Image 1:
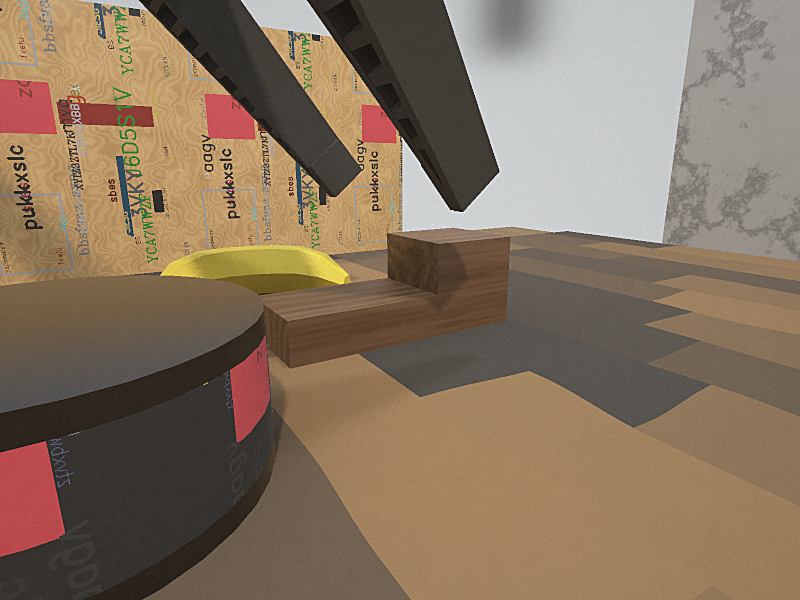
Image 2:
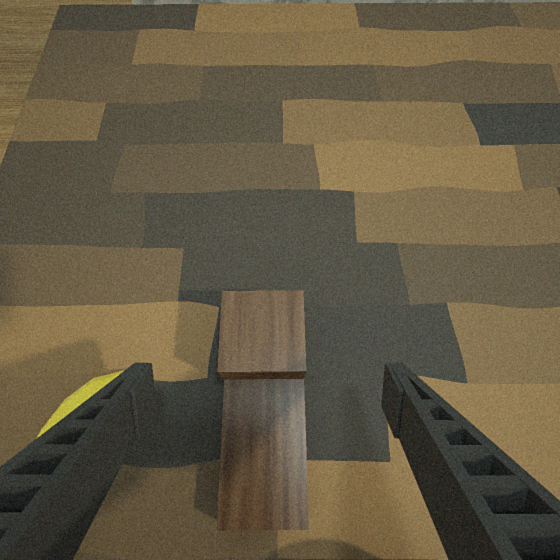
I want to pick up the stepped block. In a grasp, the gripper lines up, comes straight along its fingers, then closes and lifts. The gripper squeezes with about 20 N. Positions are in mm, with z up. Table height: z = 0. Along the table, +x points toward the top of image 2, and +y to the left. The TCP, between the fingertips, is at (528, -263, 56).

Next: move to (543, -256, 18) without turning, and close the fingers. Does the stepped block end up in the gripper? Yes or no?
Yes
